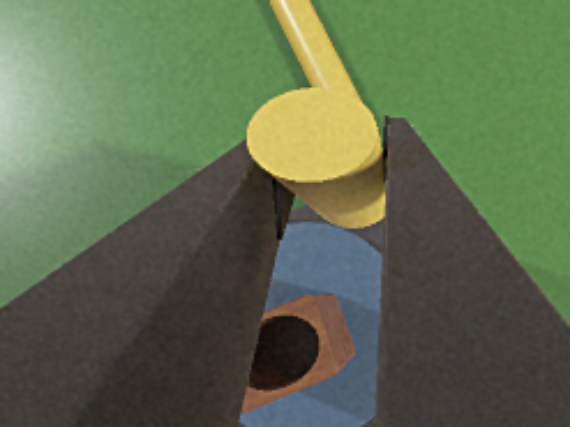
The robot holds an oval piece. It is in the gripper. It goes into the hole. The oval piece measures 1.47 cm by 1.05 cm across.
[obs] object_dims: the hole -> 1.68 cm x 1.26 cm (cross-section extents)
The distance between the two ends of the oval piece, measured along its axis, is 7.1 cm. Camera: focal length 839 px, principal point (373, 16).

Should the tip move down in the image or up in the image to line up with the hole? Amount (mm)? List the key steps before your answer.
Tip at (354, 199), hole at (276, 352)
Gap along the axis ≈ 4.1 mm
Pushed straight in, it lands at (355, 202)
Its miss has a component of 150.2 px up in the image
Scale that way ≈ 5.45 px/mm
Offset = 150.2 / 5.45 = 27.6 mm
=> Down, 27.6 mm
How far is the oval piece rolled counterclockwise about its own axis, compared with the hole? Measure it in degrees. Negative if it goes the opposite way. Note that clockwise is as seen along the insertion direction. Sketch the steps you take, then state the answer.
Across its tip, its midline runs from (316, 201) to (391, 198)
Matched to the hole, that would run from (318, 214) to (389, 185)
So it's rolled about 19° clockwise
=> -19
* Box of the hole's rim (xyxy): [233, 315, 319, 390]
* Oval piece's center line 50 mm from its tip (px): (329, 161)
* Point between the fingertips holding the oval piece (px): (339, 156)
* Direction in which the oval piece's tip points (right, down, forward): [0.04, 0.31, 0.95]
